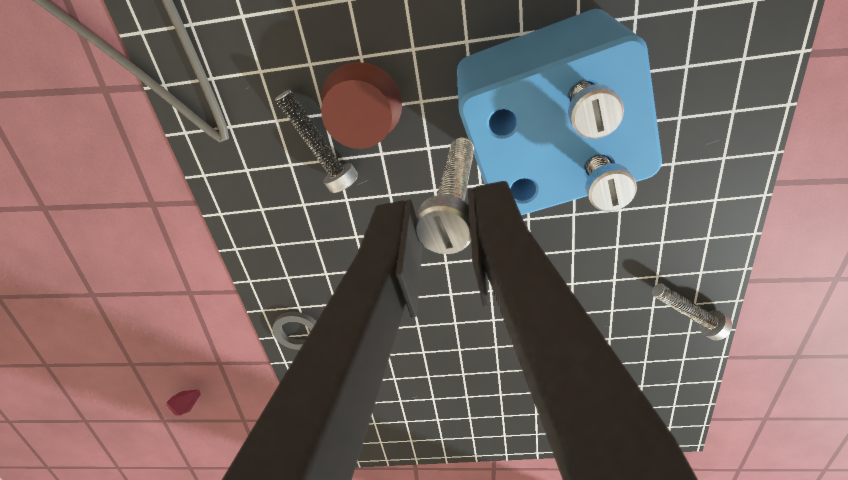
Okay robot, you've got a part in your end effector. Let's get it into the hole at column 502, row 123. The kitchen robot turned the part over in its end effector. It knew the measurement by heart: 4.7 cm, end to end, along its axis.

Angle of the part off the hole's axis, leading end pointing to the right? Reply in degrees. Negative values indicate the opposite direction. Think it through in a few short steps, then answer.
Leading end at x=462, y=148
30 mm back along its center line: x=450, y=197
If it were straight, that would be at x=464, y=192
The difference has a component of 14.5 px to the left
At about 3.59 px/mm, that's 14.5 / 3.59 = 4.0 mm
Its rear end leans asin(4.0 / 30) = 8° that way, so its leading end points to the right
=> 8

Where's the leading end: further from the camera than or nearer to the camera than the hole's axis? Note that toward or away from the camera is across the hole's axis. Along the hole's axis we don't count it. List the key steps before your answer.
Leading end at x=462, y=148, hole at x=502, y=123
Gap along the axis ≈ 11.5 mm
Pushed straight in, it lands at x=461, y=134
Its miss has a component of 3.7 px further from the camera
Scale that way ≈ 2.76 px/mm
Offset = 3.7 / 2.76 = 1.3 mm
=> further

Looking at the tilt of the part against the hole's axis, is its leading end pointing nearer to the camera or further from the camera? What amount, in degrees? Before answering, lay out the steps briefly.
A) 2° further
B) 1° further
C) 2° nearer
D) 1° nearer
Leading end at x=462, y=148
30 mm back along its center line: x=450, y=197
If it were straight, that would be at x=464, y=192
The difference has a component of 3.1 px further from the camera
At about 3.15 px/mm, that's 3.1 / 3.15 = 1.0 mm
Its rear end leans asin(1.0 / 30) = 2° that way, so its leading end points nearer to the camera
=> C

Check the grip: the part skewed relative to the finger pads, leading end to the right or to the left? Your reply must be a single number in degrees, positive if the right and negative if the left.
8
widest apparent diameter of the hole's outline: 28 px
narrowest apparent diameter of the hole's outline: 26 px
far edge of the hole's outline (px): x=504, y=136
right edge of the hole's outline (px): x=516, y=121
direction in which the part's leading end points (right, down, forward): [0.17, -0.60, 0.78]
